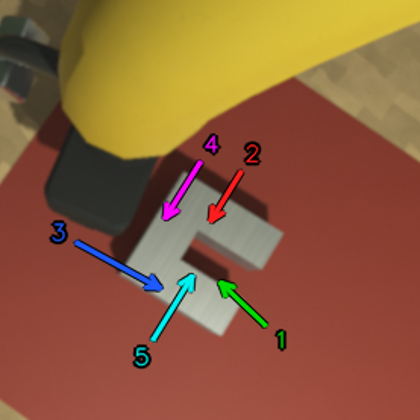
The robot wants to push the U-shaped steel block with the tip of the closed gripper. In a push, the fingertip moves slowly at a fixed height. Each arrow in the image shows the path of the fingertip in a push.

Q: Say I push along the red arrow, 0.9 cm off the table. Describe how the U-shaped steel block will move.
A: It slides along with almost no turn.
